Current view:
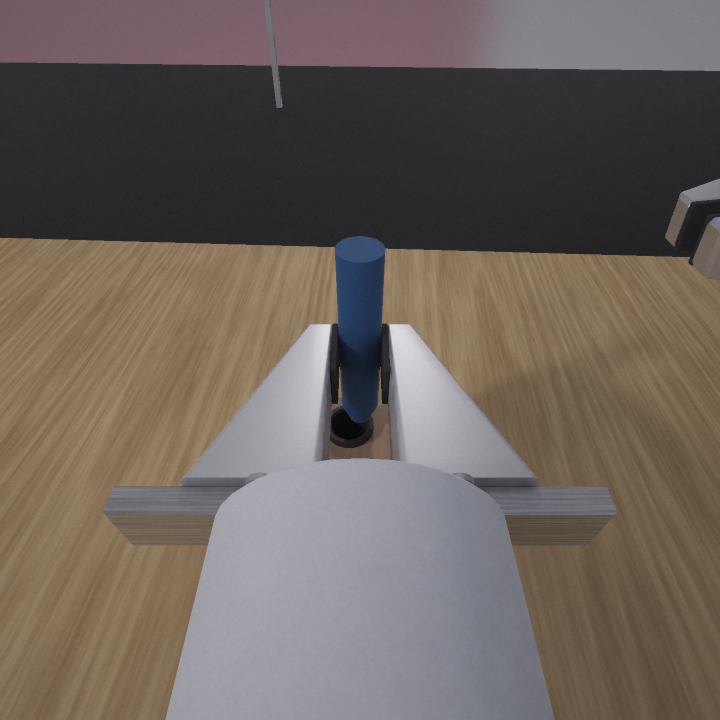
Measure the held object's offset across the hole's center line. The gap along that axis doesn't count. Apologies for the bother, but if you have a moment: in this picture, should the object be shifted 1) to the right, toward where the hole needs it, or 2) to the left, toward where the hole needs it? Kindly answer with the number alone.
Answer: 2

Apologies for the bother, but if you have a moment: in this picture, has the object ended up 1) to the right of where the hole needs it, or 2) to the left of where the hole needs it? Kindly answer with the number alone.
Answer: 1

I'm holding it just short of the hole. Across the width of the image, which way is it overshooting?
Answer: To the right.

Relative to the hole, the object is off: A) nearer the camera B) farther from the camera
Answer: B
